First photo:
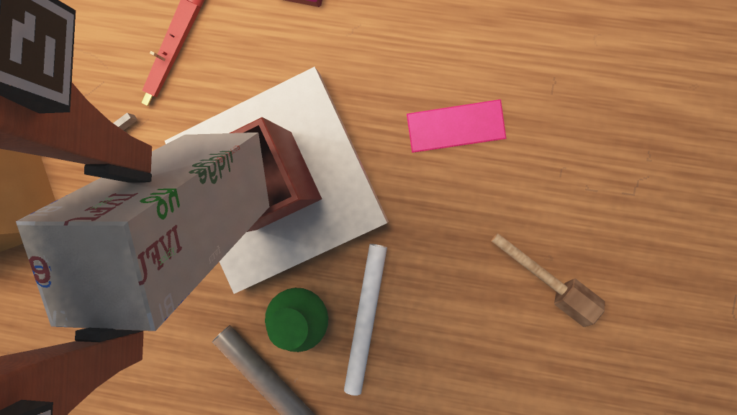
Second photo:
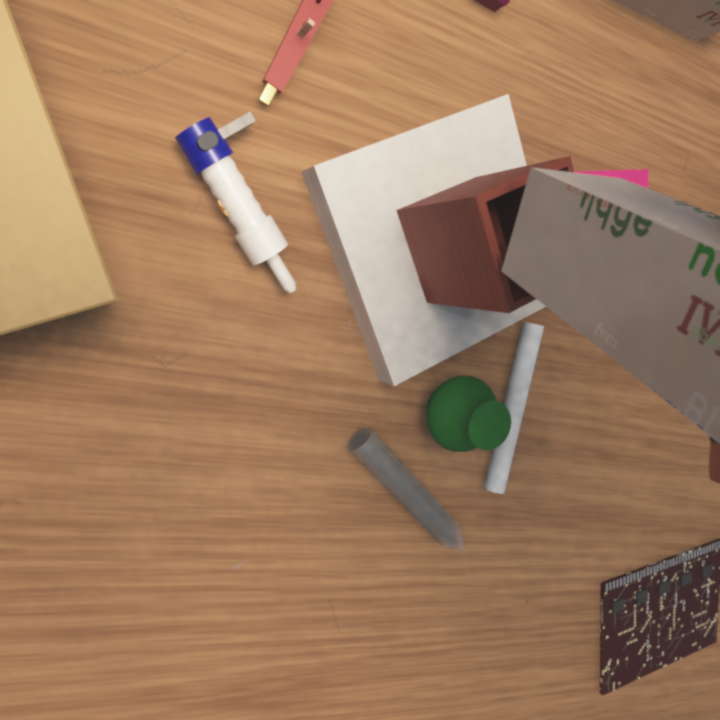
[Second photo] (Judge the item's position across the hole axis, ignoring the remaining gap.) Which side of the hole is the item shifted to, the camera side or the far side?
The camera side, 1.0 mm.
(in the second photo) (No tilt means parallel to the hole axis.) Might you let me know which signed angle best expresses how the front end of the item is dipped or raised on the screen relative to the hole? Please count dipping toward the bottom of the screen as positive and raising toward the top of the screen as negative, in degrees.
-20.0°
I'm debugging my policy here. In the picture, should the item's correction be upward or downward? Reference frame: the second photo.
Downward
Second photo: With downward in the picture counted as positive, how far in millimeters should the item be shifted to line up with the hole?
+2.1 mm
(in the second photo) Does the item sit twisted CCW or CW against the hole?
It sits twisted 23.6° CW.
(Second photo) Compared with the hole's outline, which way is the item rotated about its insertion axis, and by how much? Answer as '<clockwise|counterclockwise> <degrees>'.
clockwise 23.6
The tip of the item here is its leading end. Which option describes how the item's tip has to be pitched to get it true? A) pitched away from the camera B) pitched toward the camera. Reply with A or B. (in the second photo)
B
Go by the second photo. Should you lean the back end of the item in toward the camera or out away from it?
away
